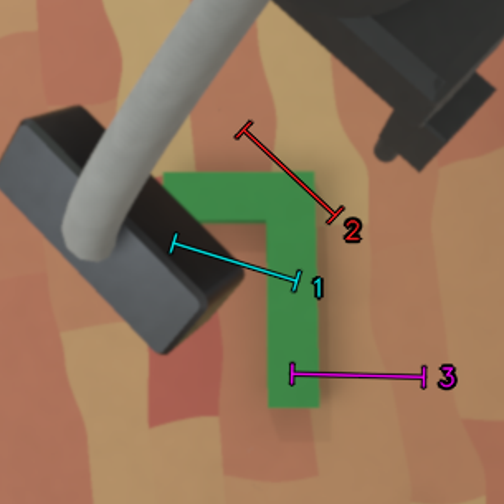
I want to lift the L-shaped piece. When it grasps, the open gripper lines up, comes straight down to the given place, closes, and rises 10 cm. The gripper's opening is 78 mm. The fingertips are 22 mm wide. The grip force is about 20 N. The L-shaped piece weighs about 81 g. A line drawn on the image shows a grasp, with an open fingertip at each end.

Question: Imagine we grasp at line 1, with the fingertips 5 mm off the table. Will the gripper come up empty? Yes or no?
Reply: Yes
